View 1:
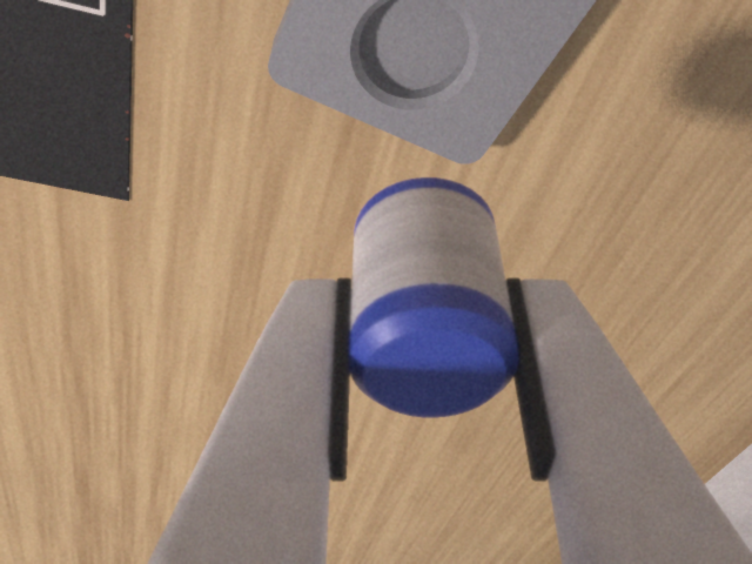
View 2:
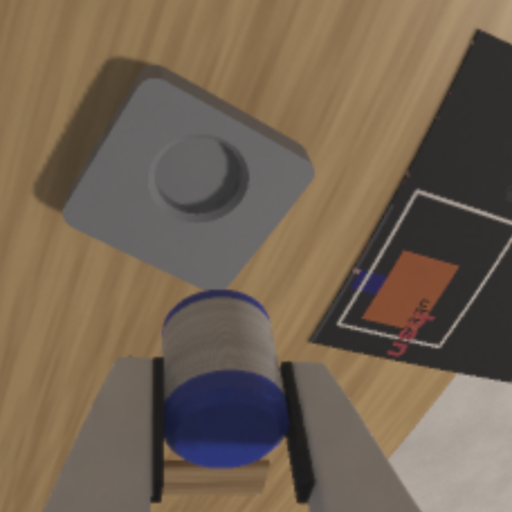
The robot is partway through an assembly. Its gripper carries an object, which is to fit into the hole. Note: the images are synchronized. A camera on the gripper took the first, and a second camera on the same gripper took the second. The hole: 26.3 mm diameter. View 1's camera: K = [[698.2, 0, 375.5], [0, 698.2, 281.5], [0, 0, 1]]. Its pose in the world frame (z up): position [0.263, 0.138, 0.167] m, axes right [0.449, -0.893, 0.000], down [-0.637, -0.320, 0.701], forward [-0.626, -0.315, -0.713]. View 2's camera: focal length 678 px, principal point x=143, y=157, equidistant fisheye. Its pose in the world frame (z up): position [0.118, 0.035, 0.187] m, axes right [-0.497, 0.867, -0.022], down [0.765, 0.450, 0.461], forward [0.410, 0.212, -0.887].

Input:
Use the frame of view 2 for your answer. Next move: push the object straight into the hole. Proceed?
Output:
Yes. It's lined up and straight, so guide it straight in.

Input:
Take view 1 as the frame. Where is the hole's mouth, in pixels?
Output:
x=414, y=53

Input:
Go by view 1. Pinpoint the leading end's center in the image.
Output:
x=424, y=227

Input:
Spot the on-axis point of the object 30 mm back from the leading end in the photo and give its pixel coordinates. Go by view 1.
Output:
x=433, y=365

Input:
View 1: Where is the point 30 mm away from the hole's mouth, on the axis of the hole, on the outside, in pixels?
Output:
x=419, y=121

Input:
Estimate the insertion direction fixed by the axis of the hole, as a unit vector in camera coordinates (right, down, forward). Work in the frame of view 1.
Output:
[0.00, -0.70, 0.71]

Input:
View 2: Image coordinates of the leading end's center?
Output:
x=215, y=325

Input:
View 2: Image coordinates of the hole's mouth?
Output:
x=198, y=180

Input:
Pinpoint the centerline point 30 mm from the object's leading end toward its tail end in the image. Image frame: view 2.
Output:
x=226, y=430

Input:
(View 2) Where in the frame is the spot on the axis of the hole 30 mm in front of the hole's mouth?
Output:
x=204, y=236

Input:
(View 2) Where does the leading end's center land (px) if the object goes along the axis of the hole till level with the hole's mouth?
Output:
x=201, y=181

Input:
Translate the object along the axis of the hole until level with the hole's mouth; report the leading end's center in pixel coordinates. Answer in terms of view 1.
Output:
x=410, y=51
